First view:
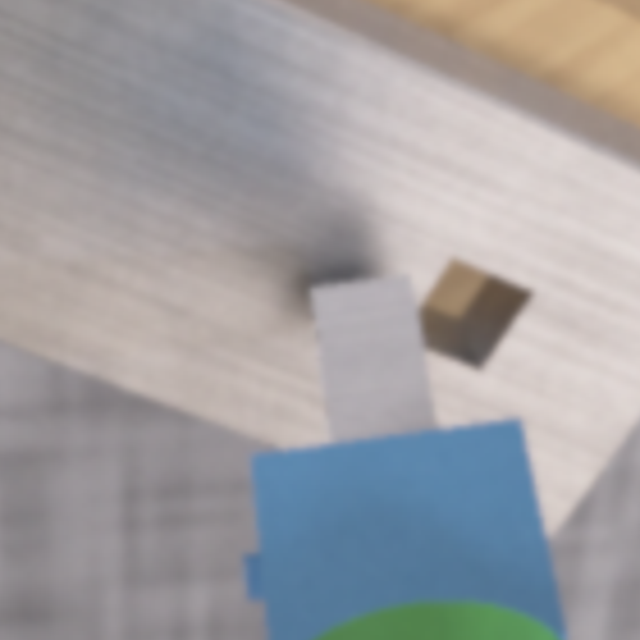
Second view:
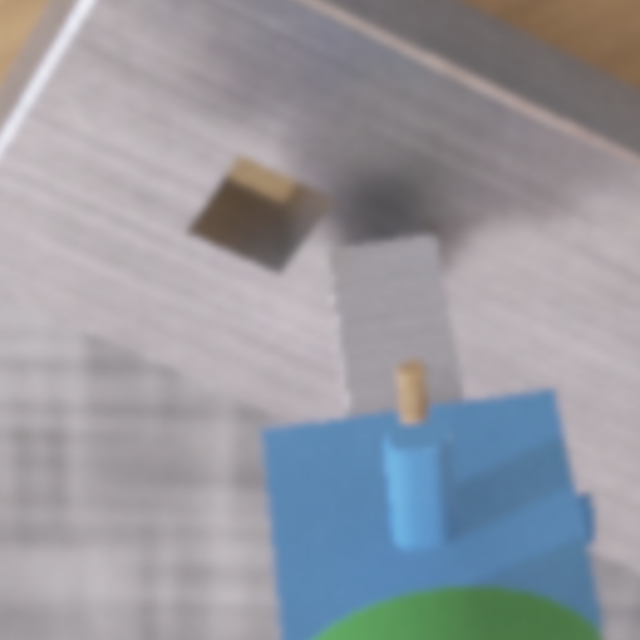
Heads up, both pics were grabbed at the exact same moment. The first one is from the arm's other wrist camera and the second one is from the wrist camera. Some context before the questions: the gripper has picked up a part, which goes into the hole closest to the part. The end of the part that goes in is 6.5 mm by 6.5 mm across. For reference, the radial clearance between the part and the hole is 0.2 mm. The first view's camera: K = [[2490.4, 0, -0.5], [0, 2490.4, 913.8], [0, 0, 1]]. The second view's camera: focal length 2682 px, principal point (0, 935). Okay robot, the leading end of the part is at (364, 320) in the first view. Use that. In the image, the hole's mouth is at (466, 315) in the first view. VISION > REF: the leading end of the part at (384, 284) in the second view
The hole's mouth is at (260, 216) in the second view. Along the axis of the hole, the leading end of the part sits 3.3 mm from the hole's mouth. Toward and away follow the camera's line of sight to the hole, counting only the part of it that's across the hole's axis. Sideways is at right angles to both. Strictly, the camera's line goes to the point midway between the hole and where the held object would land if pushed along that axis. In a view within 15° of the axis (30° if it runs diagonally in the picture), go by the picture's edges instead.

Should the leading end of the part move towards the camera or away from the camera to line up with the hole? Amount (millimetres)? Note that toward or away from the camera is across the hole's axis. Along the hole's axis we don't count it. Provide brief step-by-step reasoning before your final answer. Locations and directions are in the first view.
The first view: tip at (364, 320), hole at (466, 315)
The second view: tip at (384, 284), hole at (260, 216)
Let g be the gap along the axis, d the offset away from the first view's camera, and s the offset to the right in the first view
s ≈ -6.4 mm
In the first view it looks -2.5 mm out along the axis: 0.56 g + 0.83 d + 0.03 s = -2.5
In the second view it looks 3.9 mm out along the axis: 0.63 g - 0.73 d + 0.29 s = 3.9
Solving: g = 3.3 mm, d = -5.0 mm
Answer: away, 5.0 mm

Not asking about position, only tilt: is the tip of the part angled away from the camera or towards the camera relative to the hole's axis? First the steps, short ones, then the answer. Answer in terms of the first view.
Tip at (364, 320)
30 mm back along its center line: (410, 628)
If it were straight, that would be at (458, 593)
The difference has a component of 17.1 px away from the camera
At about 13.24 px/mm, that's 17.1 / 13.24 = 1.3 mm
Its rear end leans asin(1.3 / 30) = 2° that way, so its tip points towards the camera
Answer: towards

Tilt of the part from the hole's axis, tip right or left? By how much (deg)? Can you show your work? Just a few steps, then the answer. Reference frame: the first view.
Tip at (364, 320)
30 mm back along its center line: (410, 628)
If it were straight, that would be at (458, 593)
The difference has a component of 56.8 px left
At about 17.58 px/mm, that's 56.8 / 17.58 = 3.2 mm
Its rear end leans asin(3.2 / 30) = 6° that way, so its tip points right
Answer: right, 6°

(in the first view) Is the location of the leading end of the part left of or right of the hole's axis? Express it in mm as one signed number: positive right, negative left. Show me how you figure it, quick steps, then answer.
Tip at (364, 320), hole at (466, 315)
Gap along the axis ≈ 3.3 mm
Pushed straight in, it lands at (355, 294)
Its miss has a component of 97.4 px left
Scale that way ≈ 15.22 px/mm
Offset = 97.4 / 15.22 = 6.4 mm
Answer: -6.4
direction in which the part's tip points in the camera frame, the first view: [0.00, -0.76, 0.65]
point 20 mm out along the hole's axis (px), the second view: (250, 442)
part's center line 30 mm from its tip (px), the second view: (434, 616)
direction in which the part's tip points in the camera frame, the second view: [0.00, -0.76, 0.65]
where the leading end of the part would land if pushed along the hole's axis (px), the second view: (385, 248)

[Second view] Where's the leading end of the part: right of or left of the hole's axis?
right

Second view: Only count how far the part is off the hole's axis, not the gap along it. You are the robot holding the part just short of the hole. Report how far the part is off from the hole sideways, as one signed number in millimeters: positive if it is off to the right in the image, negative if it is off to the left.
+7.7 mm
